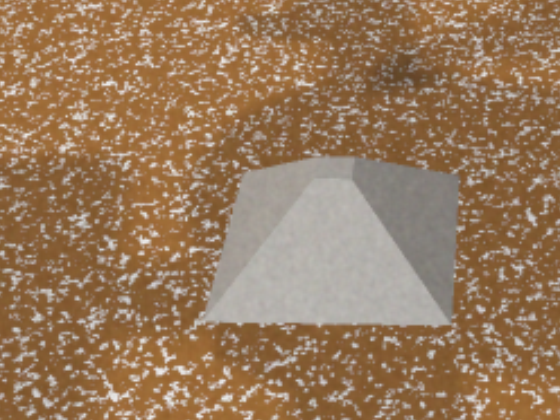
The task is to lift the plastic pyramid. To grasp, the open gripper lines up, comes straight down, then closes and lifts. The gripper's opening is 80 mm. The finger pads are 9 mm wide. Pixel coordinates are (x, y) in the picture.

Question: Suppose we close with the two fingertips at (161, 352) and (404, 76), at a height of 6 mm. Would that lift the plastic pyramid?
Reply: No
